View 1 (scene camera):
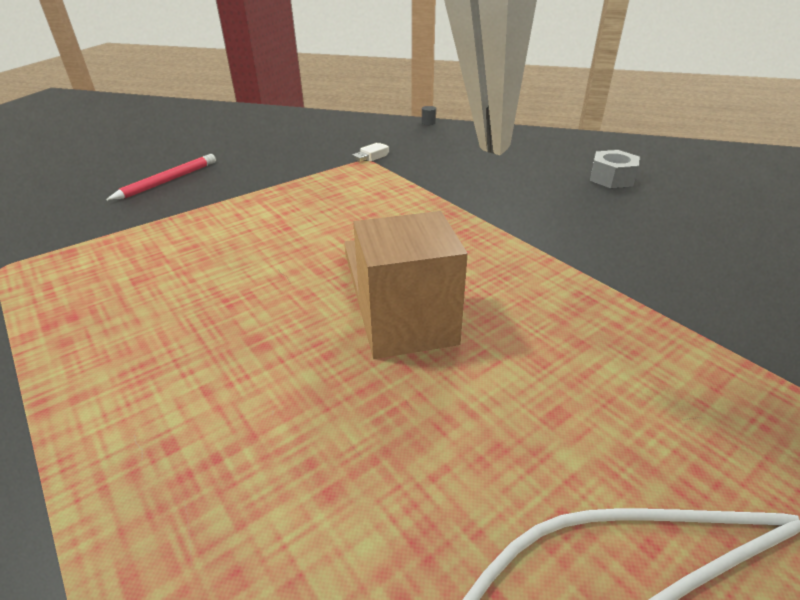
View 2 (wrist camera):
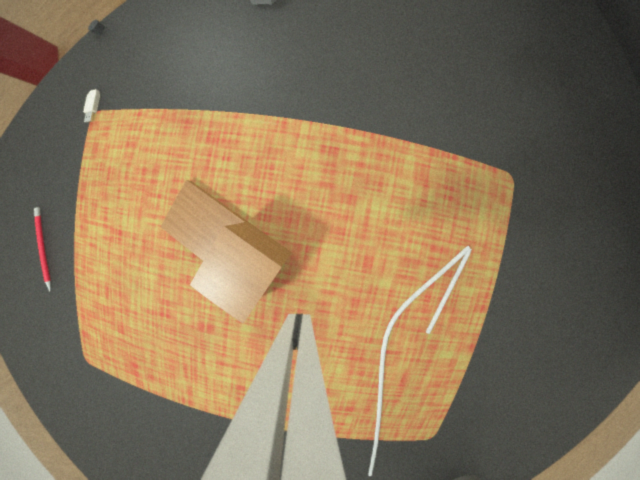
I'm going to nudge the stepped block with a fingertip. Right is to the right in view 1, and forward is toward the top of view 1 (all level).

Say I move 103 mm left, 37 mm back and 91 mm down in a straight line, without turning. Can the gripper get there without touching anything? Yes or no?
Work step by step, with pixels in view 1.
Path of the gripper's tip: (495, 149) to (264, 373)
Height above the table: 126 mm to 35 mm
Nothing is in the way.
Answer: Yes
